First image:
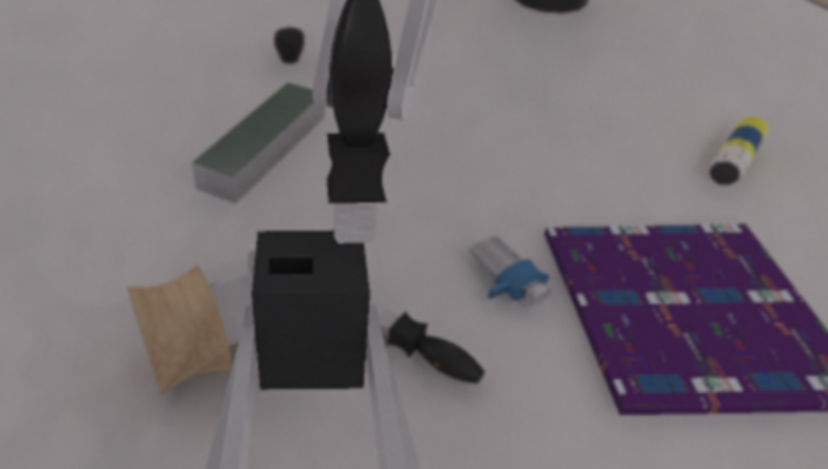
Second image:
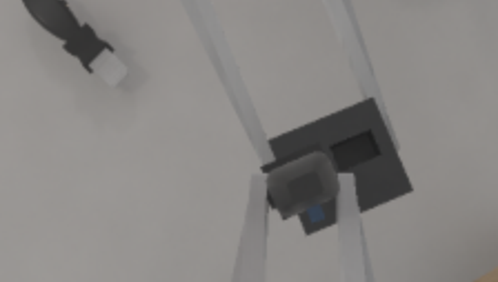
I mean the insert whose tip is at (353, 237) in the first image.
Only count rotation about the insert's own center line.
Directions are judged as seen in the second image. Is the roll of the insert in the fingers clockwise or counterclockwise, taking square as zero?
Counterclockwise
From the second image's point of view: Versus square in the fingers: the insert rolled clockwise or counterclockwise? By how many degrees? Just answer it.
23.0° counterclockwise
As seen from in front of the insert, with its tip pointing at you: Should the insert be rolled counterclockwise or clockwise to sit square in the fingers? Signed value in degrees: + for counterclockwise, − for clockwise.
+23.0
